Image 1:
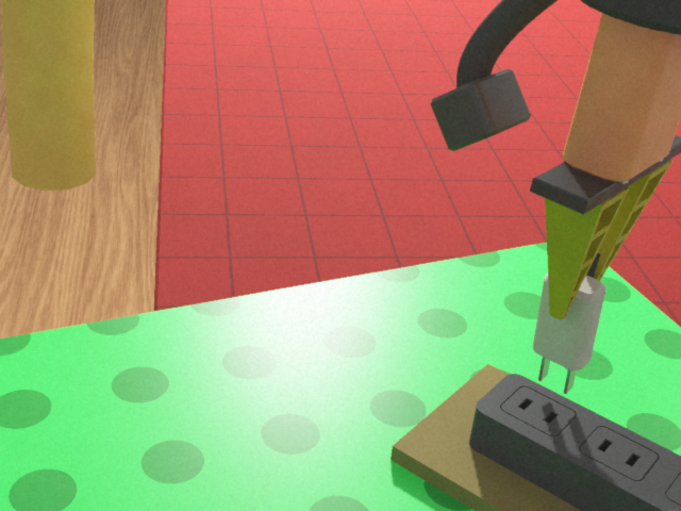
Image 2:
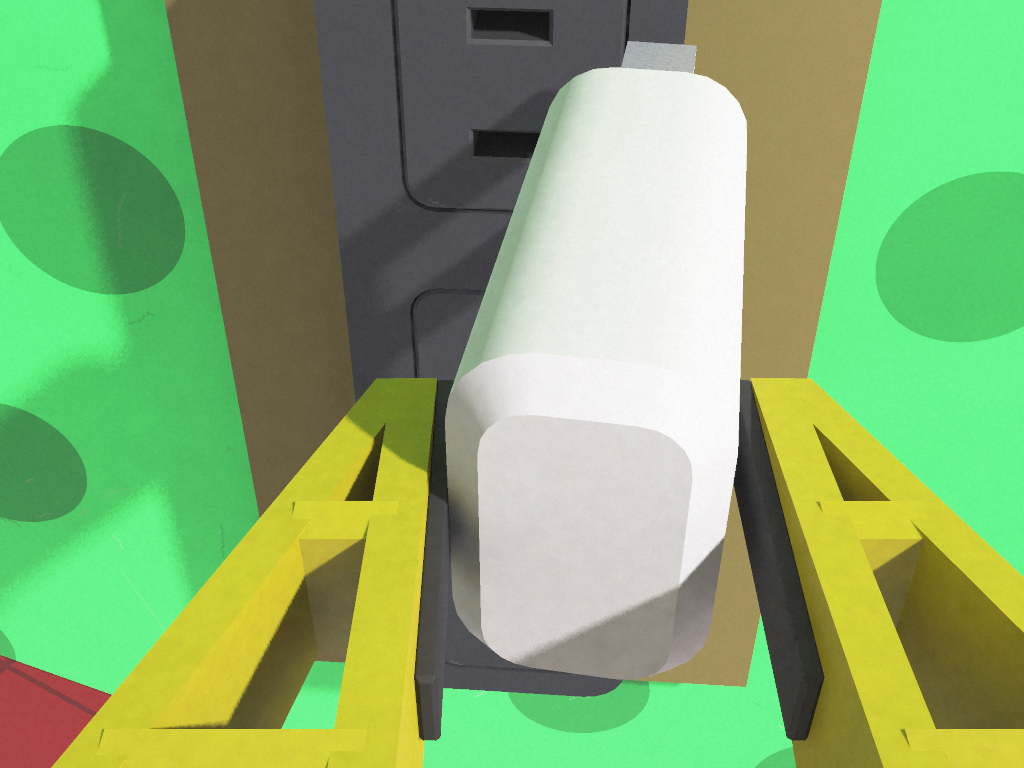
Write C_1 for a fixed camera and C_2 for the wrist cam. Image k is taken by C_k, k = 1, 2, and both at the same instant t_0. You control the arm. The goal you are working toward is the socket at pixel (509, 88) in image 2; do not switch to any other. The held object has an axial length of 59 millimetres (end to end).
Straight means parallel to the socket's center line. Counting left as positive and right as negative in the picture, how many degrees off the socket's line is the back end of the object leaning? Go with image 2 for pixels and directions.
6°
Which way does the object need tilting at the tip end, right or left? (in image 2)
Left
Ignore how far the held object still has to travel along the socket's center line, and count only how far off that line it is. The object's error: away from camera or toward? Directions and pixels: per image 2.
Toward the camera.
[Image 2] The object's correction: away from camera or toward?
Away from the camera.
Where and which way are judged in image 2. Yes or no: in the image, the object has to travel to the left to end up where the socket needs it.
Yes
